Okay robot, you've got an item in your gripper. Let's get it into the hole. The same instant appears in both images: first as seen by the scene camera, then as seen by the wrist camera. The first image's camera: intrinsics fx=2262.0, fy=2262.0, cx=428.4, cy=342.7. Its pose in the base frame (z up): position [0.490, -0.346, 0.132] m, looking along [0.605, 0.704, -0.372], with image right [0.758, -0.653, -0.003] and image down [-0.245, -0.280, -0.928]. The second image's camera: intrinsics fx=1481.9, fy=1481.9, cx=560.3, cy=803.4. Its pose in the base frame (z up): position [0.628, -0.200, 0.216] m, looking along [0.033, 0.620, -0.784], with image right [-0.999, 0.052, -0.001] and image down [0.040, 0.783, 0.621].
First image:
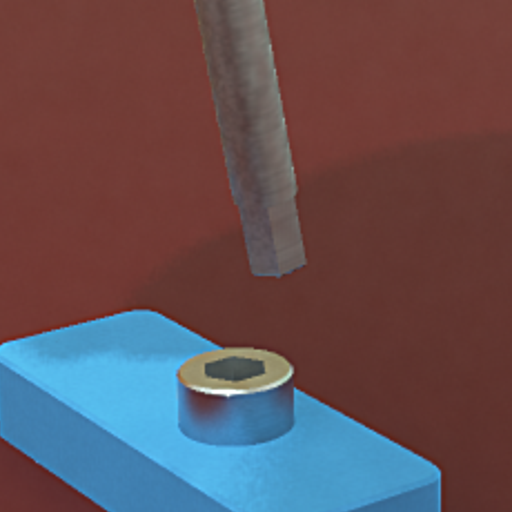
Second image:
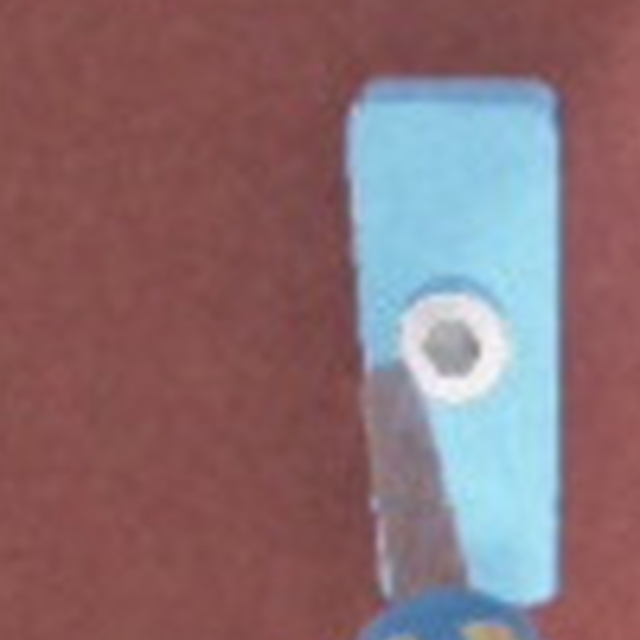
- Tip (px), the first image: (278, 265)
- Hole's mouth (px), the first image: (234, 368)
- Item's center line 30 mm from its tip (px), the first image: (237, 47)
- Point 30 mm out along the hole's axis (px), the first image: (226, 145)
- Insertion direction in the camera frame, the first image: [0.00, 0.93, 0.37]
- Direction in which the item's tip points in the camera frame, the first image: [0.14, 0.88, 0.46]
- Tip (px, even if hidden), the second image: (391, 385)
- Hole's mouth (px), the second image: (452, 349)
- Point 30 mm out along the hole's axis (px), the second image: (437, 445)
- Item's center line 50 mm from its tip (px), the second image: (429, 579)
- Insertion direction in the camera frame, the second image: [0.00, -0.62, 0.78]
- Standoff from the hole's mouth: 12.7 mm
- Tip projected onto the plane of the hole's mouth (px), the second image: (399, 348)
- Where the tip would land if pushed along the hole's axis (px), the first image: (281, 356)
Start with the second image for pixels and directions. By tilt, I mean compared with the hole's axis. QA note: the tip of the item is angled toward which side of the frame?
Left
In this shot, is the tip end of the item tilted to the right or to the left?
It's tilted to the left.
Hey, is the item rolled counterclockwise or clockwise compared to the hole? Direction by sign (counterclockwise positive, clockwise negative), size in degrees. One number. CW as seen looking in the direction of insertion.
0
